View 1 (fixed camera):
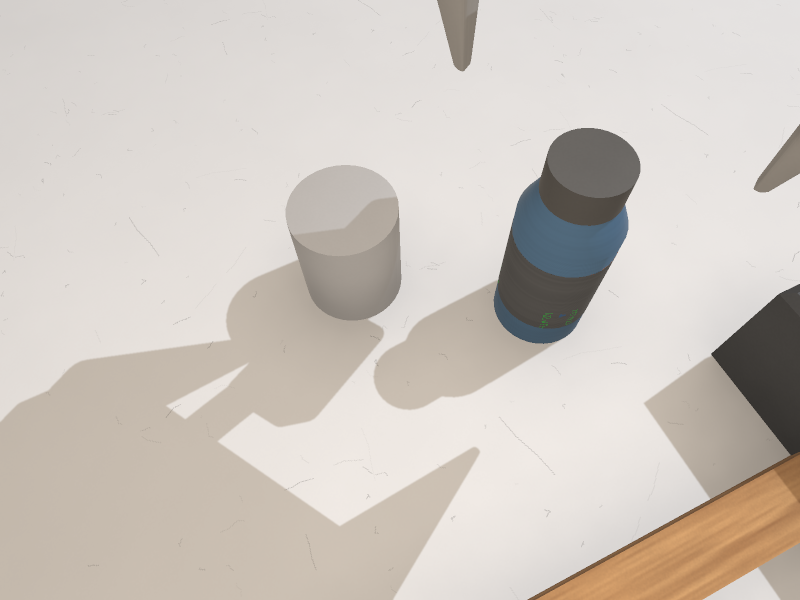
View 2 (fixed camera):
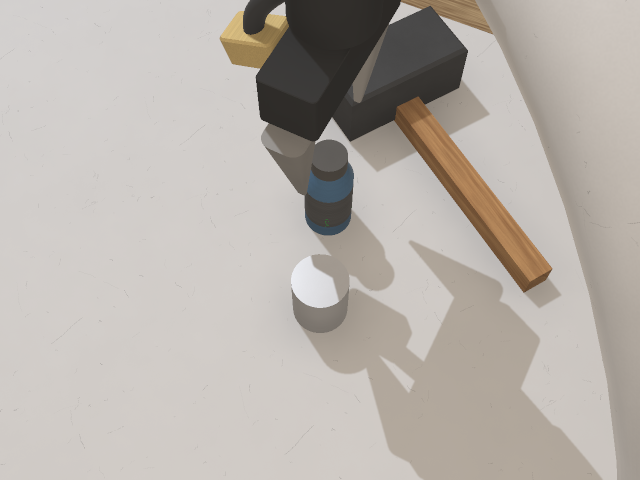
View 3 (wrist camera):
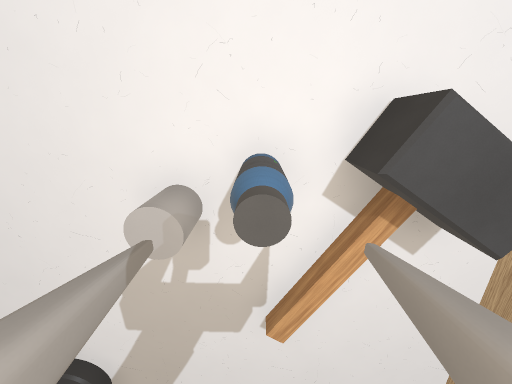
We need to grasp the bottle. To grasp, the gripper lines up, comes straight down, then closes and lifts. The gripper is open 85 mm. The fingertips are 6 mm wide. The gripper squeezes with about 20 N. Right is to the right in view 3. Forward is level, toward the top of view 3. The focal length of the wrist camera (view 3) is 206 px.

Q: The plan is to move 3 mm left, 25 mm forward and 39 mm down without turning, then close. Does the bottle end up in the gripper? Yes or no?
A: No

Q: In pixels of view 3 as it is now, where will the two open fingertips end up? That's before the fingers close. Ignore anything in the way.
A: [174, 164] and [331, 165]

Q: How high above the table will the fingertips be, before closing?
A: 70 mm
